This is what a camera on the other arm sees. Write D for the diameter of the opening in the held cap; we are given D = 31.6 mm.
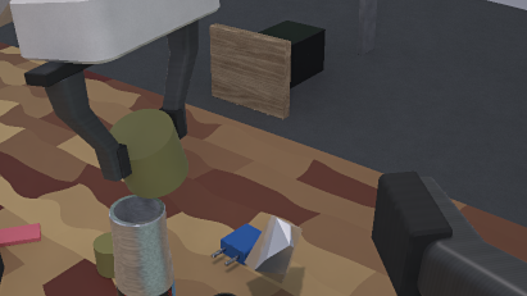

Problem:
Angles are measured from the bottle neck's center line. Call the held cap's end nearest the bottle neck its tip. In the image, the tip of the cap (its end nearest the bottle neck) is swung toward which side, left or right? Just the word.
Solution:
right

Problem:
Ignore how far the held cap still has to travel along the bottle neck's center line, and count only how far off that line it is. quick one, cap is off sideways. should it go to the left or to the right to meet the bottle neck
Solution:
to the left

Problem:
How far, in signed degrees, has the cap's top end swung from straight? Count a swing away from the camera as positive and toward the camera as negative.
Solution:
-16°

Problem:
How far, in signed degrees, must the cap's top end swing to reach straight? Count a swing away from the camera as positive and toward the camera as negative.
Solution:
+16°

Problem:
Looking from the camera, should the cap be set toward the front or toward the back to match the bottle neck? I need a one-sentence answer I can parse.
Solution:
It should be set toward the front.

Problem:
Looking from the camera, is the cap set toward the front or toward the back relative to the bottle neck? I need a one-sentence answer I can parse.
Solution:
It is set toward the back.
